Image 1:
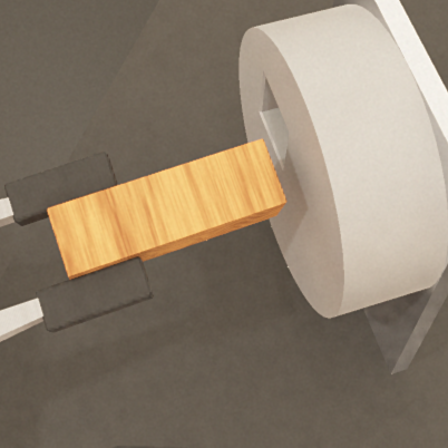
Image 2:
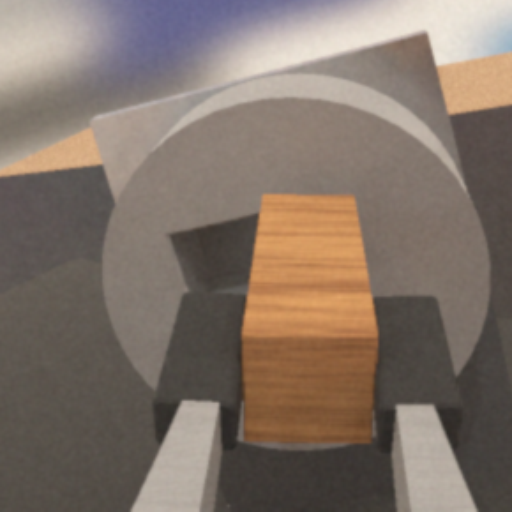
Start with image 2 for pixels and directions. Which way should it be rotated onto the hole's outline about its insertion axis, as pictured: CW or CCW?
CCW
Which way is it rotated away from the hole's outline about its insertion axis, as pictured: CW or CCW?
CW
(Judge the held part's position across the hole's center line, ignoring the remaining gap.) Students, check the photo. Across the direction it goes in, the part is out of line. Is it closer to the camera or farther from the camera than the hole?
Closer
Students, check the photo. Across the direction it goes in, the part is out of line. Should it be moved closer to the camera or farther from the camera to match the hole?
Farther
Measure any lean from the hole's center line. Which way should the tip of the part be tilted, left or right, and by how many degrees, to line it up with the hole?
Right, 3 degrees
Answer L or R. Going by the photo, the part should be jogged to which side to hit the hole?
L
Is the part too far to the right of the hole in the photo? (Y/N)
Y
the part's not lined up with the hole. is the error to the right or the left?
to the right
